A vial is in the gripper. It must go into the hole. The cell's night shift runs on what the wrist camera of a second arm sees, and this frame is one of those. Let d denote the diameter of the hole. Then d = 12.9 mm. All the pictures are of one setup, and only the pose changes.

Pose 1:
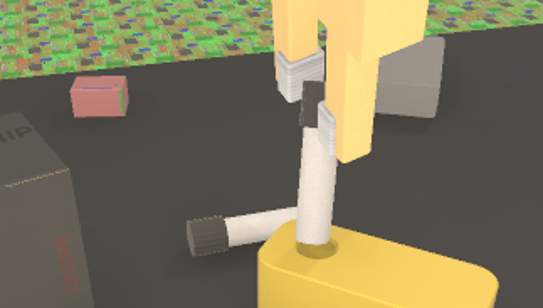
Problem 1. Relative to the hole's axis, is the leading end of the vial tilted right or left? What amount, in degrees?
left, 2°

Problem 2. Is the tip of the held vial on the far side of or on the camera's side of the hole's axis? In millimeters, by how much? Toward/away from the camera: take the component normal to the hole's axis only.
camera's side, 1 mm
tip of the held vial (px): x=311, y=240
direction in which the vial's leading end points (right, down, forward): [-0.06, 0.96, 0.26]
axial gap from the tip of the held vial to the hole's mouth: 3 mm

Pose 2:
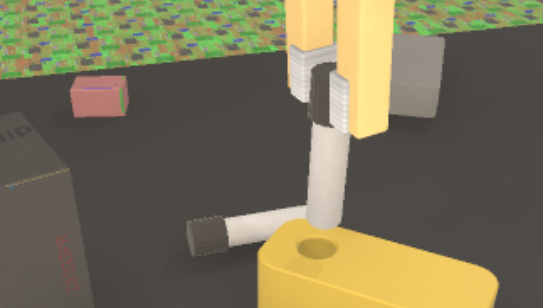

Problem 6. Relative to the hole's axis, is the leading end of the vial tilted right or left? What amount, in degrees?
left, 1°

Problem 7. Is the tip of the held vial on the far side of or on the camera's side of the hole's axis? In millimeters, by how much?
far side, 1 mm
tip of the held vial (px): x=323, y=220
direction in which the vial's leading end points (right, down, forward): [-0.01, 0.79, 0.61]
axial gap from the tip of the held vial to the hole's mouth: 10 mm

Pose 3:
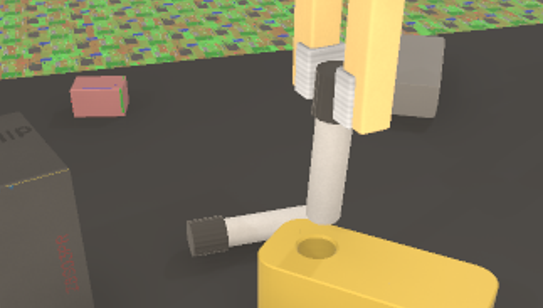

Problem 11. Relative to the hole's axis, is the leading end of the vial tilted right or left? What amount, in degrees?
left, 3°

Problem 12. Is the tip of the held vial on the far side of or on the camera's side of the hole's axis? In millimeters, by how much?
far side, 6 mm
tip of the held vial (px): x=322, y=216
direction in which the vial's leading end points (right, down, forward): [-0.04, 0.79, 0.61]
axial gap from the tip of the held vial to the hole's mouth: 8 mm

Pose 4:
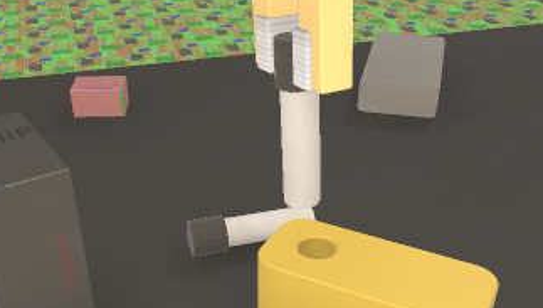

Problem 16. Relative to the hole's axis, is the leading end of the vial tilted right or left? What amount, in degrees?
right, 4°

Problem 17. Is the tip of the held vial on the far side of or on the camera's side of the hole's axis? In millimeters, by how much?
camera's side, 3 mm
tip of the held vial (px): x=302, y=201
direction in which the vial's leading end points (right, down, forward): [0.06, 0.87, 0.49]
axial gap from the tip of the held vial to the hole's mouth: 19 mm

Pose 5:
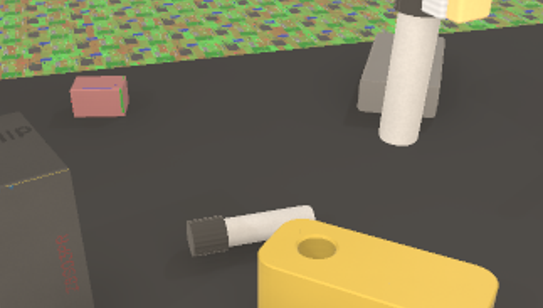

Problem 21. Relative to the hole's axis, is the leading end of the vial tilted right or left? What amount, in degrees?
left, 3°
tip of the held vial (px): x=397, y=138
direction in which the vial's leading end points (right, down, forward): [-0.05, 0.82, 0.56]
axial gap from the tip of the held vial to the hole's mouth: 41 mm

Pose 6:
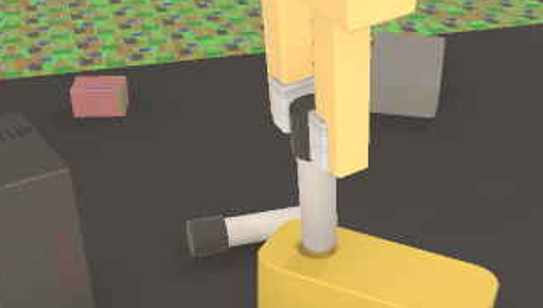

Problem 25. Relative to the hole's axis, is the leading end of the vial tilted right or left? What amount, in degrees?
right, 4°

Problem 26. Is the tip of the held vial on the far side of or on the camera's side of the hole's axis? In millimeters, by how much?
camera's side, 1 mm
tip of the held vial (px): x=319, y=241
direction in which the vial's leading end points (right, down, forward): [0.10, 0.73, 0.68]
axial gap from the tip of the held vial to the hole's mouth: 3 mm

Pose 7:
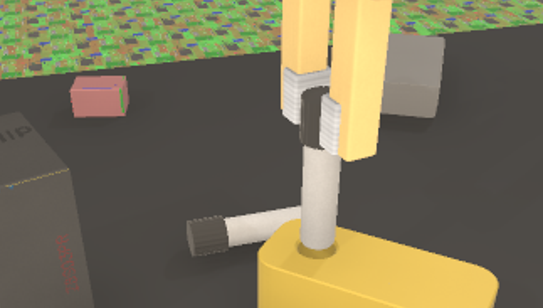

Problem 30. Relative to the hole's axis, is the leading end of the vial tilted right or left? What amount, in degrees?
0°

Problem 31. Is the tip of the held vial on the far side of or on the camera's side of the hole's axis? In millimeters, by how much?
0 mm
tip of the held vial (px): x=317, y=240
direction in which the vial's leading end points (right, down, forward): [0.01, 0.81, 0.59]
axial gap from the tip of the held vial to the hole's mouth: 2 mm

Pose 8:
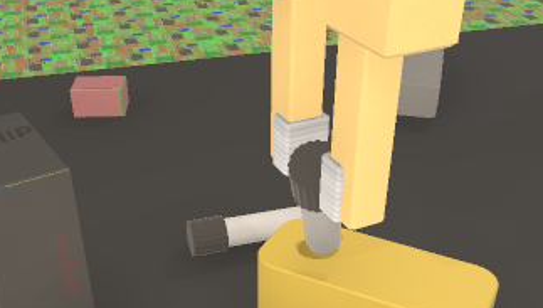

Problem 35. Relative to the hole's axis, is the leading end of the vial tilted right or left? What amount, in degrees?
right, 4°

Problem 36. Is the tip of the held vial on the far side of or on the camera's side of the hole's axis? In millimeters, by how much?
camera's side, 6 mm
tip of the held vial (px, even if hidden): x=323, y=239
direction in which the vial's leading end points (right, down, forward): [0.14, 0.34, 0.93]
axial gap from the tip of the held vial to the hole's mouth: 7 mm
